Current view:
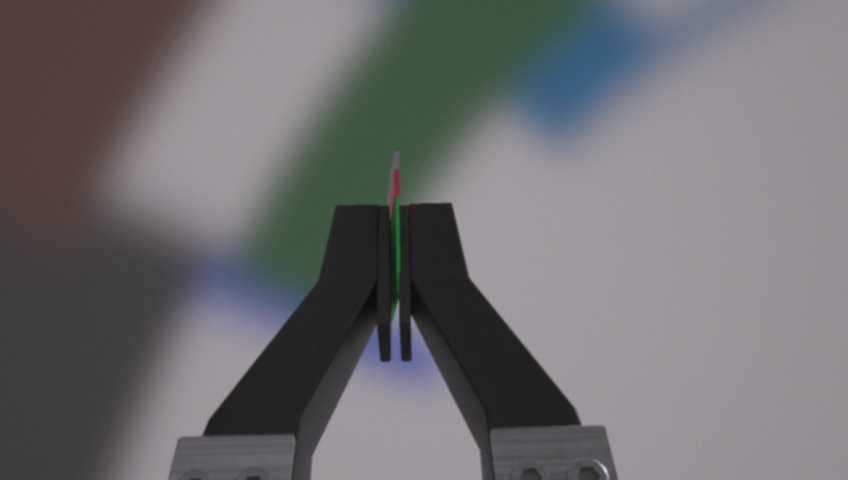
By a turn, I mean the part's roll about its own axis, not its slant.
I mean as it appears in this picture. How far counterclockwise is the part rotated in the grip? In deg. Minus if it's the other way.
-6

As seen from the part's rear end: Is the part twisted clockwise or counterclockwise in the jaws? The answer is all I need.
Clockwise
